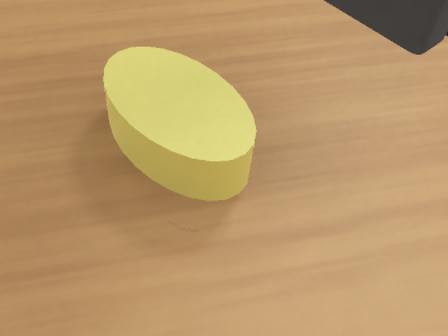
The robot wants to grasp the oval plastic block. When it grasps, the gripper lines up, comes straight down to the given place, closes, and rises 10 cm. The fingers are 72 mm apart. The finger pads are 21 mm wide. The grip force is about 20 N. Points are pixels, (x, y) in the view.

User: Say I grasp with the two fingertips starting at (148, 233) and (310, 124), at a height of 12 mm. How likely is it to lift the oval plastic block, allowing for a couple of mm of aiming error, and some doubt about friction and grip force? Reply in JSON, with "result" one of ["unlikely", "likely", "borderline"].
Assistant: {"result": "borderline"}
